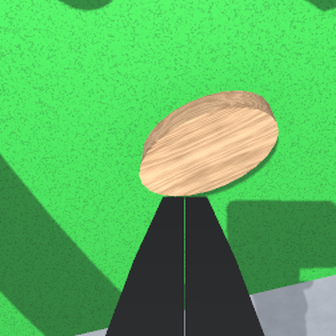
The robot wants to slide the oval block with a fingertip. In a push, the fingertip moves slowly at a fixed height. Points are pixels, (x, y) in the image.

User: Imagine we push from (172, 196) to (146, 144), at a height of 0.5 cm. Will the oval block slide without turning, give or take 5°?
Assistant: No
